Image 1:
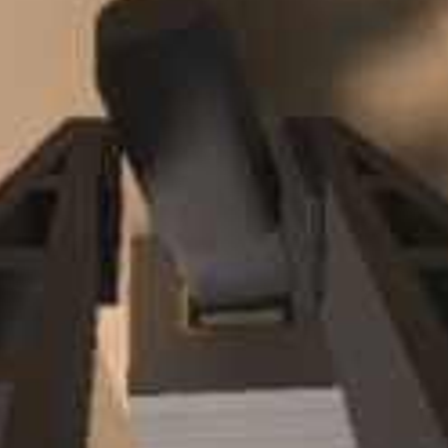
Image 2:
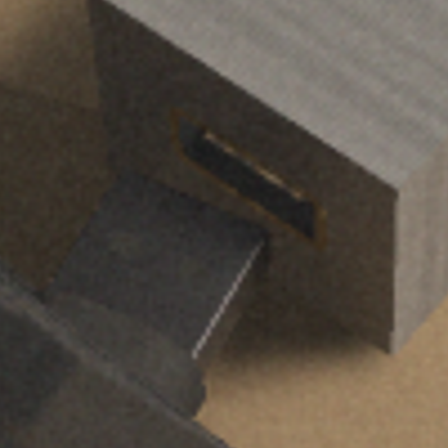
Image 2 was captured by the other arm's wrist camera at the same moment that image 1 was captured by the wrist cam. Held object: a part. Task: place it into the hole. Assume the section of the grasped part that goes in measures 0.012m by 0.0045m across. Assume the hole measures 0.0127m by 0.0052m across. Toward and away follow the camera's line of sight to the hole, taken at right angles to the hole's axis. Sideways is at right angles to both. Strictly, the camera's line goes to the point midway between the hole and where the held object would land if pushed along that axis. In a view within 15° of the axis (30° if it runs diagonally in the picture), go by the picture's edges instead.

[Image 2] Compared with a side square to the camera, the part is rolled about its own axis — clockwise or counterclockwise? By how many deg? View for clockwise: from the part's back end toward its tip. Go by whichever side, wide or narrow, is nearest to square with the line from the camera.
19° counterclockwise

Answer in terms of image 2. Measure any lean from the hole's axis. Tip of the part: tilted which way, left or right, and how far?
11° to the left

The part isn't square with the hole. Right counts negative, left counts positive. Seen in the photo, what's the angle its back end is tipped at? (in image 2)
-11°

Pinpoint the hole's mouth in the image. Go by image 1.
(241, 307)

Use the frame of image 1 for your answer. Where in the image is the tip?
(246, 284)

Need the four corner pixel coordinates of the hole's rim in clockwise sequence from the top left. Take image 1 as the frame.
(187, 291), (292, 286), (296, 323), (188, 328)

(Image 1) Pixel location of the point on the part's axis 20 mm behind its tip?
(203, 167)

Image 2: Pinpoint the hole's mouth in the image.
(247, 178)

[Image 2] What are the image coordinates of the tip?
(198, 214)

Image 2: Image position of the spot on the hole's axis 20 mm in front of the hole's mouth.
(67, 367)

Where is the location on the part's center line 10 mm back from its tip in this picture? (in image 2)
(131, 322)

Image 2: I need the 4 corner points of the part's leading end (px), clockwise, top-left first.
(121, 165), (271, 228), (273, 262), (126, 199)

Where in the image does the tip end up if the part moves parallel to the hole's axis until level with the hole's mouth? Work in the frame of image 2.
(240, 169)

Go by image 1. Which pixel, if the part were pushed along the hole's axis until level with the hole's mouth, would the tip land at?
(247, 310)
